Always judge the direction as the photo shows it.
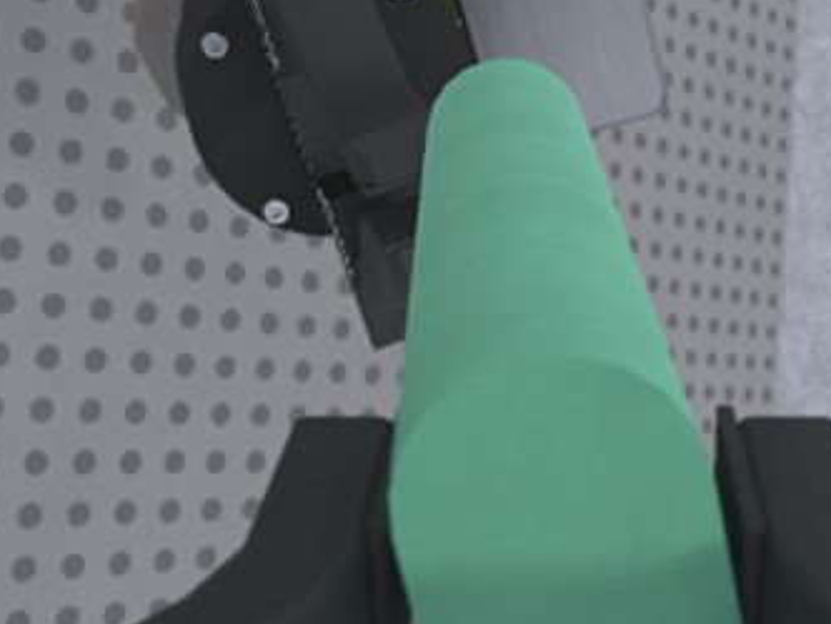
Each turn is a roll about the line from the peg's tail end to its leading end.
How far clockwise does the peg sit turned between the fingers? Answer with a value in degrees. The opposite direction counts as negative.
-11
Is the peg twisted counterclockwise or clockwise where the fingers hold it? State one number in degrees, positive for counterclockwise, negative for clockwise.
11
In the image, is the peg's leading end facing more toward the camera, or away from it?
away
